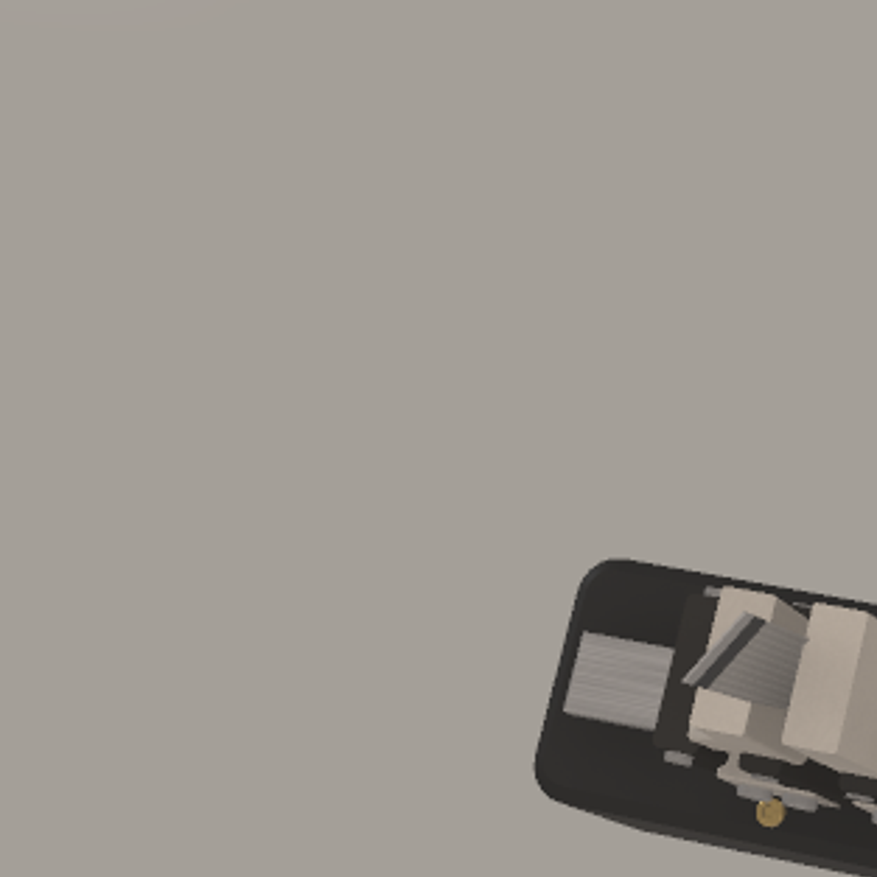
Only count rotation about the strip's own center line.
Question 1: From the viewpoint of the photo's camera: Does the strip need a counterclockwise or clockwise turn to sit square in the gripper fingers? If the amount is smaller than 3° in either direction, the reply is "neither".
Counterclockwise

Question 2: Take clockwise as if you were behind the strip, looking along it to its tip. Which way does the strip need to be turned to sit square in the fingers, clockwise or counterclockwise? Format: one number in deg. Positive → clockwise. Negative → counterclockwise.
31

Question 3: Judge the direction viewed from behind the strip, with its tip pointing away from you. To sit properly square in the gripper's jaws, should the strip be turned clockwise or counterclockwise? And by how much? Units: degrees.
Clockwise, 31°

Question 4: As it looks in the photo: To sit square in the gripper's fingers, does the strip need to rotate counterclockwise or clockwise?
Counterclockwise

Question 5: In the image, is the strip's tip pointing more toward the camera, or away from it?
Toward
